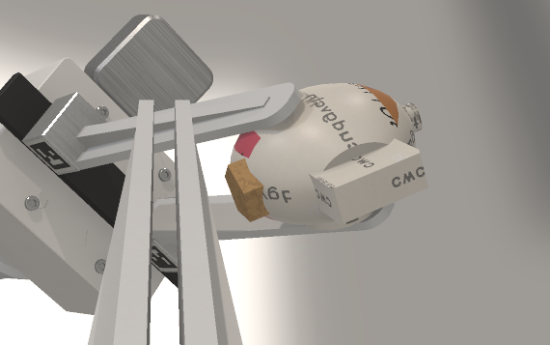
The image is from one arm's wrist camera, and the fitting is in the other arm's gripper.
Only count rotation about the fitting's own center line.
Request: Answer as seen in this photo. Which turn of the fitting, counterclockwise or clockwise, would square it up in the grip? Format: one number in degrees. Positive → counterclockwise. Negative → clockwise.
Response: 25
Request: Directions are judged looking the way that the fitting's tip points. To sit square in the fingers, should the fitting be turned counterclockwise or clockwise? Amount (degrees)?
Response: 25° clockwise
